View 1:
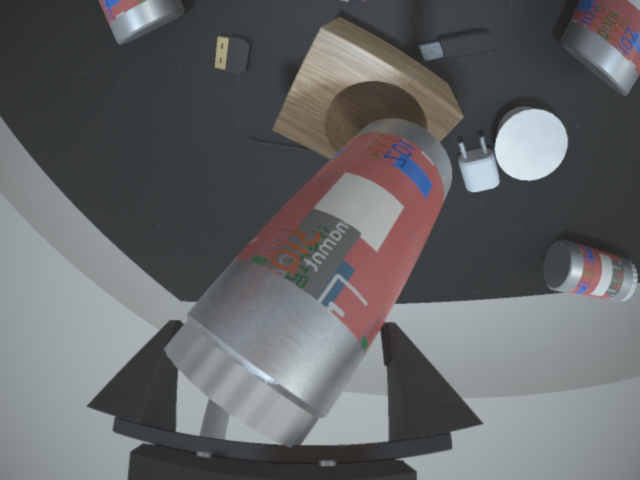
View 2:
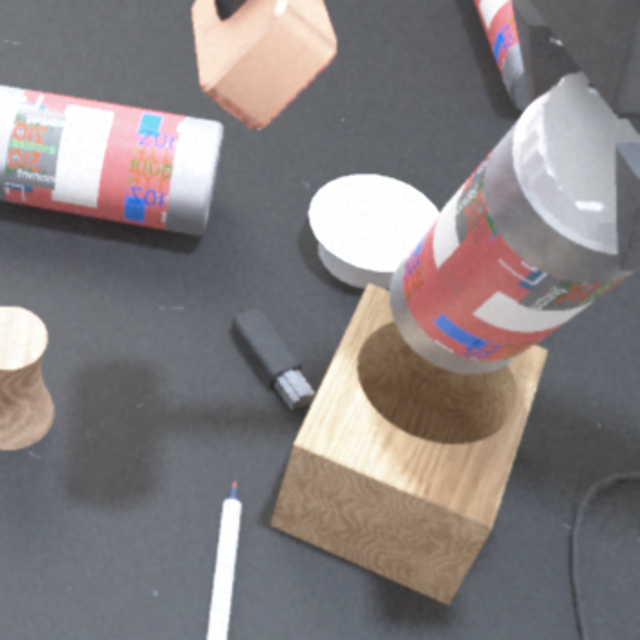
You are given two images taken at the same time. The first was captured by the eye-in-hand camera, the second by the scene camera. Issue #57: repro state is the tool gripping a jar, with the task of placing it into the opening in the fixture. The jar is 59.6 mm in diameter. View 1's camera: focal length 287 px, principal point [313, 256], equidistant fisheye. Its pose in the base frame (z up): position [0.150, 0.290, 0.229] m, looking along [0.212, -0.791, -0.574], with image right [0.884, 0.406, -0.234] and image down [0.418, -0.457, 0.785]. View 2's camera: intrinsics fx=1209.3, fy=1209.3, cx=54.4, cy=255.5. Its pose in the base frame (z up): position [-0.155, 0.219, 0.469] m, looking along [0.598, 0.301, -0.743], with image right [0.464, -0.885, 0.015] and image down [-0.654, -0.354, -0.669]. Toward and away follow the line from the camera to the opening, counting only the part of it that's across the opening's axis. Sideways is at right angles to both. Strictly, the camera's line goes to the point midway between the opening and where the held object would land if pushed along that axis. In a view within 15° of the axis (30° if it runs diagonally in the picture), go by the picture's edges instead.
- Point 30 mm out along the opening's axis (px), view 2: [454, 333]
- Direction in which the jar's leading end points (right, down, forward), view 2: [-0.05, 0.38, 0.93]
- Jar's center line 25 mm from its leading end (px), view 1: [384, 189]
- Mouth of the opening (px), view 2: [436, 378]
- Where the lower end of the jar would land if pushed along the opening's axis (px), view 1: [402, 142]
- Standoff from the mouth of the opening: 26.2 mm
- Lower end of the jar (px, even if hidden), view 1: [401, 165]
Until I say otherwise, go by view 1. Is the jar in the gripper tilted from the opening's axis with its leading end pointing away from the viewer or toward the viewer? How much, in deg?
1° toward
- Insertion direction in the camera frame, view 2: [-0.01, 0.67, 0.74]
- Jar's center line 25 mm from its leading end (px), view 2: [482, 283]
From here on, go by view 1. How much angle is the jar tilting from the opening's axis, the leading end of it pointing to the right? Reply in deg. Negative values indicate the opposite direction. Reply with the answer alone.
20
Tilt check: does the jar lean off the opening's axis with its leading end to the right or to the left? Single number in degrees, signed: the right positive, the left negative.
20
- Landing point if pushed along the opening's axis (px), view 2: [443, 344]
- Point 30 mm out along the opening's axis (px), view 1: [371, 154]
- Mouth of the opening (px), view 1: [375, 129]
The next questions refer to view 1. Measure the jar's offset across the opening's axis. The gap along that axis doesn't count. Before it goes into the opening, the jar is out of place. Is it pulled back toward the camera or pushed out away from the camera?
Pushed out
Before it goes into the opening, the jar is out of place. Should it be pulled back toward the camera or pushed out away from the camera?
Pulled back
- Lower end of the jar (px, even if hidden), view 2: [459, 305]
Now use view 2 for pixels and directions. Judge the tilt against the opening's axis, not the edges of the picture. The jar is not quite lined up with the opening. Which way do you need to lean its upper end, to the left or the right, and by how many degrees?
To the left, 11°
